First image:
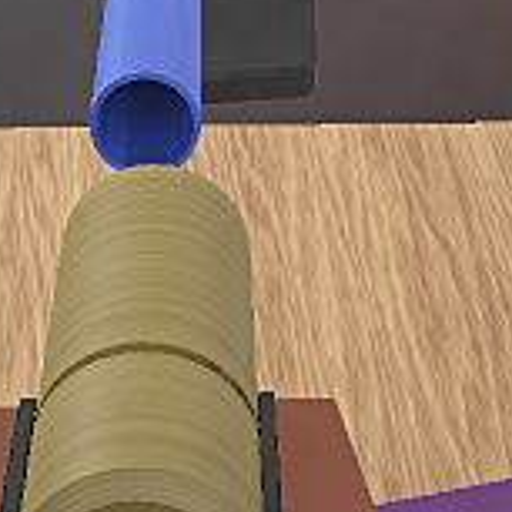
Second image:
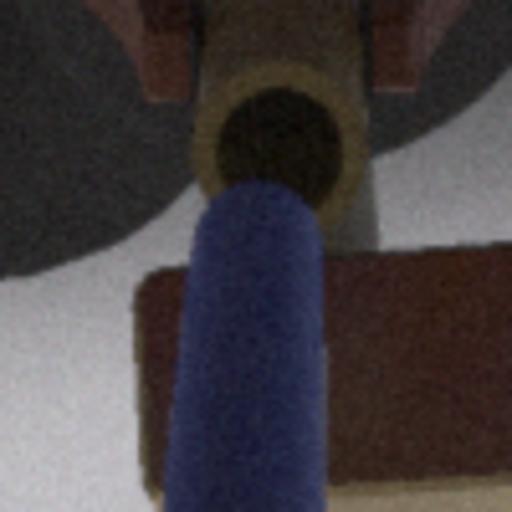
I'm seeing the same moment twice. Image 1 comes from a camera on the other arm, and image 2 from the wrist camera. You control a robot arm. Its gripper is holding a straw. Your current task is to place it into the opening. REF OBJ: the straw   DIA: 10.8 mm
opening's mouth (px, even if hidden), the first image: (155, 254)
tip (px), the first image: (145, 126)
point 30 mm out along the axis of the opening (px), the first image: (162, 122)
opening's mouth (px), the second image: (279, 155)
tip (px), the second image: (256, 249)
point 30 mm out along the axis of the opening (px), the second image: (276, 251)
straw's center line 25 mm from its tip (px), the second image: (252, 346)
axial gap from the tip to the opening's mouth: 28.9 mm
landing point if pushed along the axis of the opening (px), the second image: (261, 156)
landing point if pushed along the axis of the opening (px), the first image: (135, 254)
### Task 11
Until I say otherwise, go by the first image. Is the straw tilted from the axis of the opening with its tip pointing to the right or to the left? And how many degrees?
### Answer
0°
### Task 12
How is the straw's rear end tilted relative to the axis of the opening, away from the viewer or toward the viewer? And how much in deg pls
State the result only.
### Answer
0°
